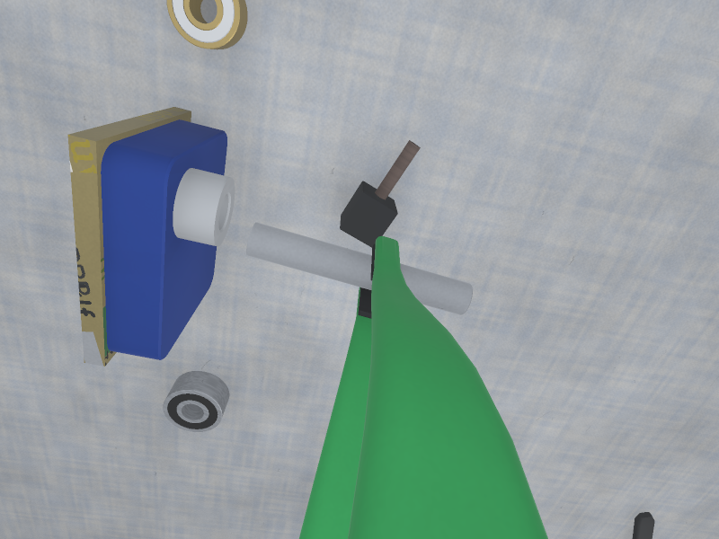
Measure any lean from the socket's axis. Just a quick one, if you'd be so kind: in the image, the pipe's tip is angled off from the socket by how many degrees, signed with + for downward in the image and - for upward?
-3°
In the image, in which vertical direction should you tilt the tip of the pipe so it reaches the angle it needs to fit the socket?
Down
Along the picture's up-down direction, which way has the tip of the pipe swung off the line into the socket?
Upward
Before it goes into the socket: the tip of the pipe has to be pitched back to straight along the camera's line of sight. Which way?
Toward the lens
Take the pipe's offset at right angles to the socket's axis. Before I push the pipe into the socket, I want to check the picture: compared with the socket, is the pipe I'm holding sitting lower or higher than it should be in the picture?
lower
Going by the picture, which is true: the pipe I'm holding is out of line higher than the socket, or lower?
lower
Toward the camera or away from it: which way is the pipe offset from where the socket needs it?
Toward
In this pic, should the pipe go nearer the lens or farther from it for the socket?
Farther
